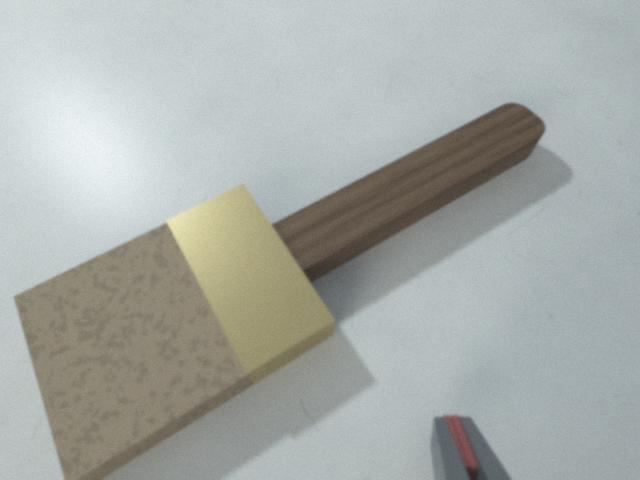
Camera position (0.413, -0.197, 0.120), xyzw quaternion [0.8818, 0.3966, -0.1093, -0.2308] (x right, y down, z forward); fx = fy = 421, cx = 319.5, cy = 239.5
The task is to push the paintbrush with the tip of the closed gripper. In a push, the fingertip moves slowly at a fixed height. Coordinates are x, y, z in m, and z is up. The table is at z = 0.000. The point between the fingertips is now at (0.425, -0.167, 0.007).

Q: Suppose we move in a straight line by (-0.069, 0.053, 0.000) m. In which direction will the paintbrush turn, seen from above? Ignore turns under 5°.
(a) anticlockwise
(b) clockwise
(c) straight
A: a

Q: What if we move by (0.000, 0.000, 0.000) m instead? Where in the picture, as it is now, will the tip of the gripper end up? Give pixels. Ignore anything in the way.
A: (449, 425)

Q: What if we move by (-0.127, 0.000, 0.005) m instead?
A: (167, 126)
